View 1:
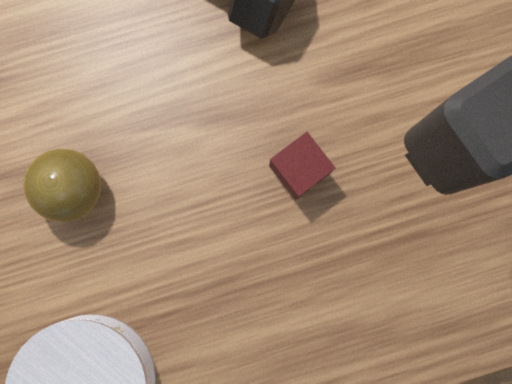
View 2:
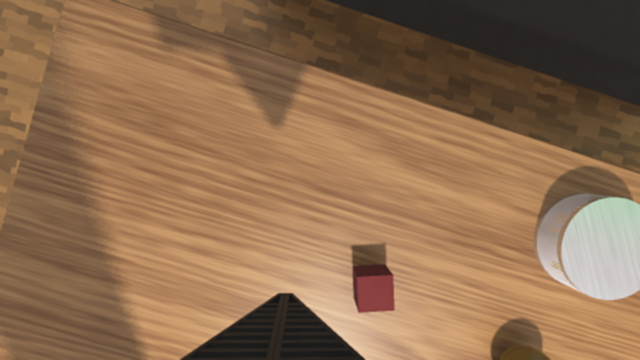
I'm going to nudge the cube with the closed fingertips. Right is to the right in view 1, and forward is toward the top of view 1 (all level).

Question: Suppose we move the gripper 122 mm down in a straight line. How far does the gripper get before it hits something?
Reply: All the way
